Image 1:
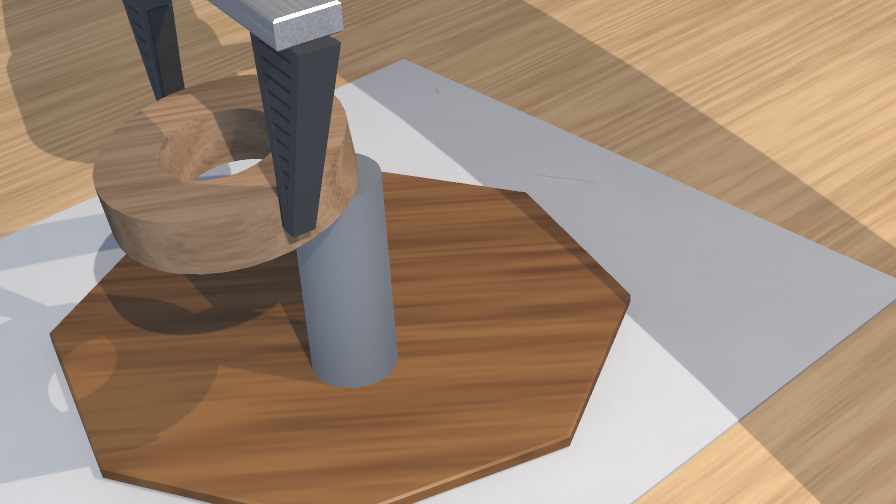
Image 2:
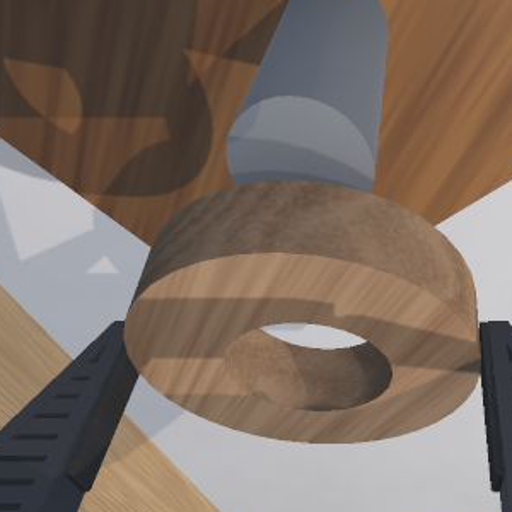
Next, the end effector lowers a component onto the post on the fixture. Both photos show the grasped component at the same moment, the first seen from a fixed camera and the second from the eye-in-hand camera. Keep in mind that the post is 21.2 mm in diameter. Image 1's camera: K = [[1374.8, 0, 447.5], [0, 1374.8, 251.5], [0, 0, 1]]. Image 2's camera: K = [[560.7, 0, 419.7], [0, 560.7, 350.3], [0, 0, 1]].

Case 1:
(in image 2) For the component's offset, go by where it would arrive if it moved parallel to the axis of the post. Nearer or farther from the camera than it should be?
farther
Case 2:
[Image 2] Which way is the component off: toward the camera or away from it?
Away from the camera, 22.9 mm.
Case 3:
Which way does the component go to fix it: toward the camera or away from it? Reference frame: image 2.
Toward the camera, 22.9 mm.
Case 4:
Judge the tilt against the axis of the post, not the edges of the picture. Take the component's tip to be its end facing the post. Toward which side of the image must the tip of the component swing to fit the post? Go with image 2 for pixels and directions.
Right
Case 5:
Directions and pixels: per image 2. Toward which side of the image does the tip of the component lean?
Left
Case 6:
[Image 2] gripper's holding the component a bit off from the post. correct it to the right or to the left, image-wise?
to the left
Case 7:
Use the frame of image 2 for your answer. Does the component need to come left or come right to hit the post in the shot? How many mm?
Left, 6.8 mm
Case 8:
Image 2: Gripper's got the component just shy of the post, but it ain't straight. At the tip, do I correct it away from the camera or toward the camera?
Away
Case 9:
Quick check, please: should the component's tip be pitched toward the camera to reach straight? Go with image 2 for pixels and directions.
No
